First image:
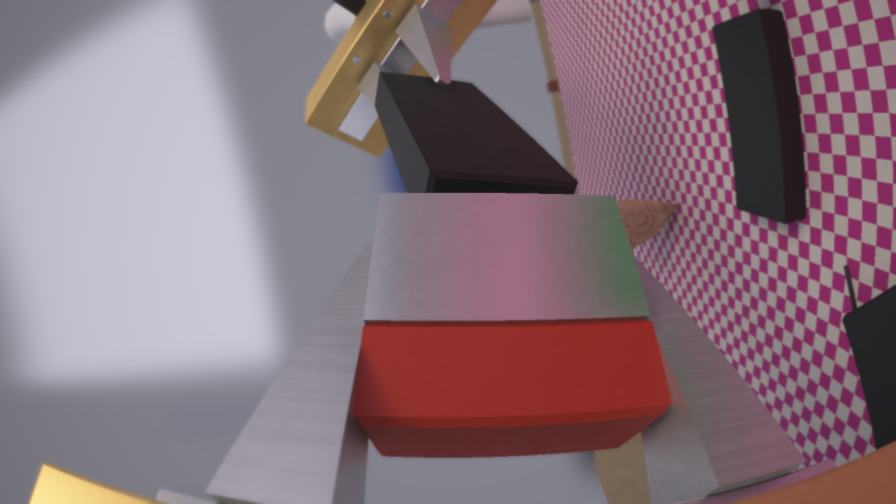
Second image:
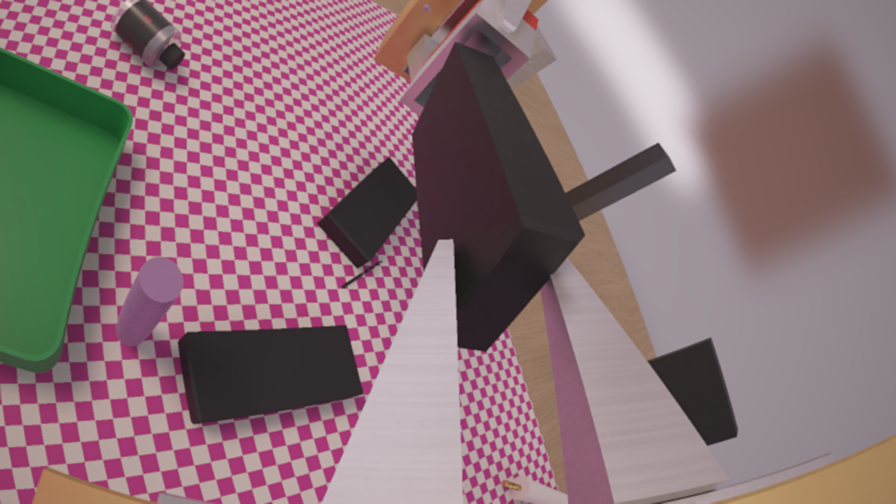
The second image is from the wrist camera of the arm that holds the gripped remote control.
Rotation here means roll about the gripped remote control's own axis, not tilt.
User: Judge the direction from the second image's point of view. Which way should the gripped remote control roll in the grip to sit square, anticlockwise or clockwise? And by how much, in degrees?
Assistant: 24.3° anticlockwise
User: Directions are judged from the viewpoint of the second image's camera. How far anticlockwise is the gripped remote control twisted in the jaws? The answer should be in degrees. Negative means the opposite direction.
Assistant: -24.3
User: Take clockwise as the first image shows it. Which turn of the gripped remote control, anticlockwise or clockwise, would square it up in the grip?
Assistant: Clockwise
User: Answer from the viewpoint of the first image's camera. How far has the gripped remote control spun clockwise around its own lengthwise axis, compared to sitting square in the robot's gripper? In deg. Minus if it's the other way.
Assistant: -24.3
